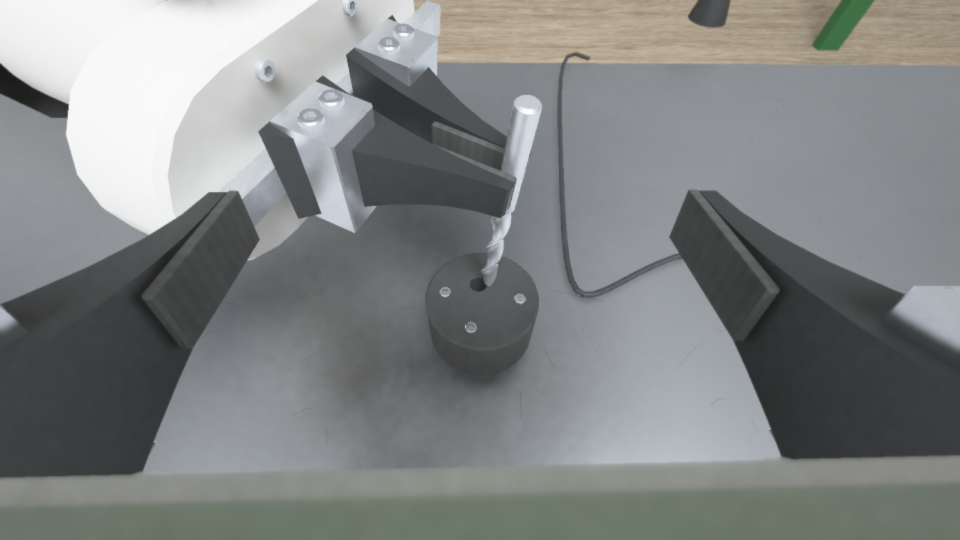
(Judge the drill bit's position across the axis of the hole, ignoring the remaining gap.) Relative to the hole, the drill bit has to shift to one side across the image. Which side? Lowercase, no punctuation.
left
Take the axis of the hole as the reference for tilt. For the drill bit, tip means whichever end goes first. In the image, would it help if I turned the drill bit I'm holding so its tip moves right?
Yes
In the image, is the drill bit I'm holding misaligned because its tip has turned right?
No
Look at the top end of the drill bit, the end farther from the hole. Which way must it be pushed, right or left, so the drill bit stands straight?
Left
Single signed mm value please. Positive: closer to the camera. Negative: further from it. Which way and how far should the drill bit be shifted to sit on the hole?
1
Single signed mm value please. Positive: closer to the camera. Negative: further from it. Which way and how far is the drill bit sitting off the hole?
-1
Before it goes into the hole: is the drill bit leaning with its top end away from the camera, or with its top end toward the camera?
toward
